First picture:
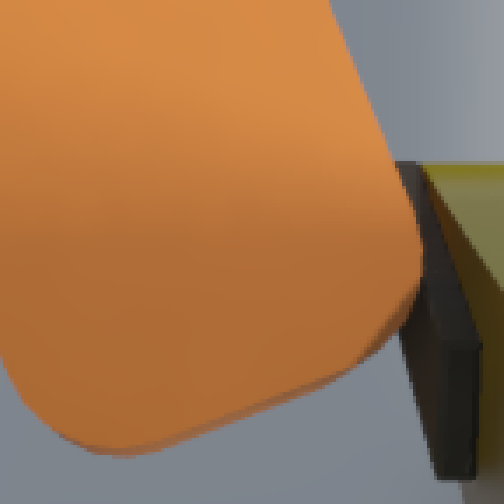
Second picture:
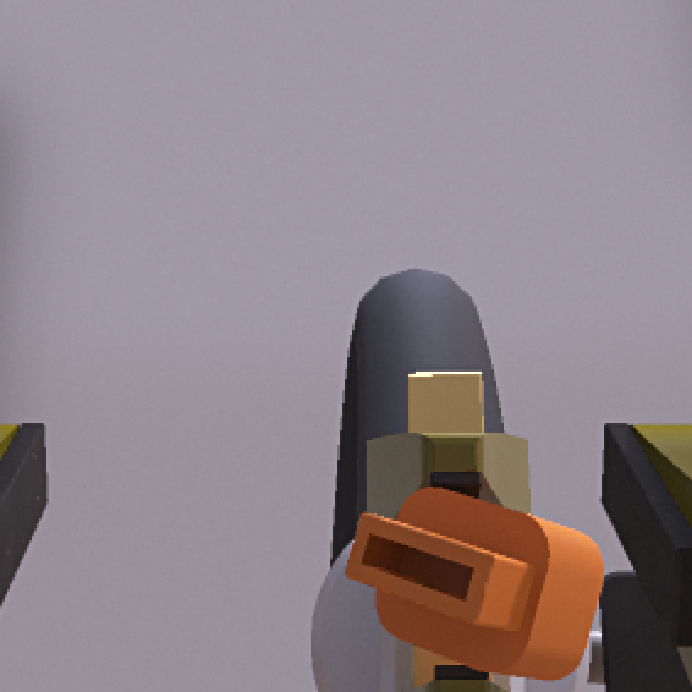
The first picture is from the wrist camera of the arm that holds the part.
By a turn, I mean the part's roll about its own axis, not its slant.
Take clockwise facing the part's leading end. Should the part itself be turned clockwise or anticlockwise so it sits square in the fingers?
anticlockwise
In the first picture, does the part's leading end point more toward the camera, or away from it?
away
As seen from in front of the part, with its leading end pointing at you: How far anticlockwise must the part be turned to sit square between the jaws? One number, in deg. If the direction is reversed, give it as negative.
20
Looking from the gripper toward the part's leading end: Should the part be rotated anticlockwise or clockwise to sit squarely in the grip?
clockwise
